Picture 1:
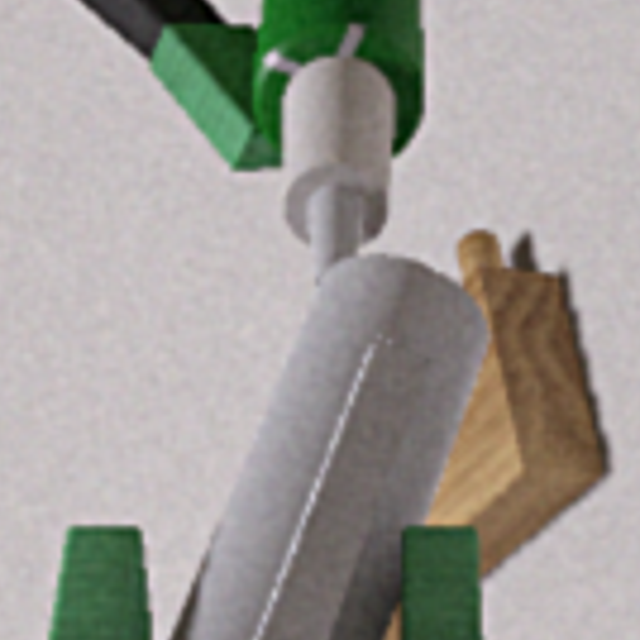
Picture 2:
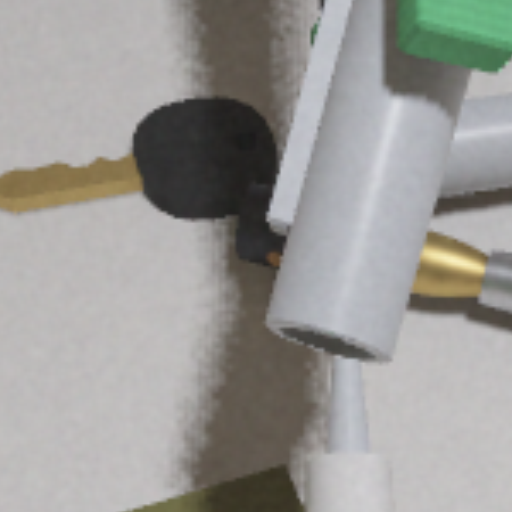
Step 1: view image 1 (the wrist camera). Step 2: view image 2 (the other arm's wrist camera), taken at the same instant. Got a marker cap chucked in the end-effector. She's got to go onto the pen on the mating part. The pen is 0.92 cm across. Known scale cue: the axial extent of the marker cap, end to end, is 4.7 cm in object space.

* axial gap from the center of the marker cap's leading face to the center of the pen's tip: 0.0036 m
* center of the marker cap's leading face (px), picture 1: (402, 316)
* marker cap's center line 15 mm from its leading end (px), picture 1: (342, 472)
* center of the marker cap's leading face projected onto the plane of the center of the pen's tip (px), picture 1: (402, 287)
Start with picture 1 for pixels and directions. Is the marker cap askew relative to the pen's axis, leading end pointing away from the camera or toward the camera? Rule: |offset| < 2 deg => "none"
toward
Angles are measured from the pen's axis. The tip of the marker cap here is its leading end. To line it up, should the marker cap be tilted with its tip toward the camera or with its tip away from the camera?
Tilt it 11.9° with its tip away from the camera.
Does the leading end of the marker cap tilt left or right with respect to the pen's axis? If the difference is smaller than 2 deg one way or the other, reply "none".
right
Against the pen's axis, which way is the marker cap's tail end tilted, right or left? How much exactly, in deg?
16.3 deg left
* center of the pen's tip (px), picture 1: (334, 286)
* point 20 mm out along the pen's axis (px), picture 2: (342, 167)
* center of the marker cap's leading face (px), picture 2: (328, 344)
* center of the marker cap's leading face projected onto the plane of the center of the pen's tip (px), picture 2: (328, 379)
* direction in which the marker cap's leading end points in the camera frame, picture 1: [0.28, -0.80, 0.53]
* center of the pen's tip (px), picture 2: (346, 362)
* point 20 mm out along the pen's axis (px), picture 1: (328, 460)
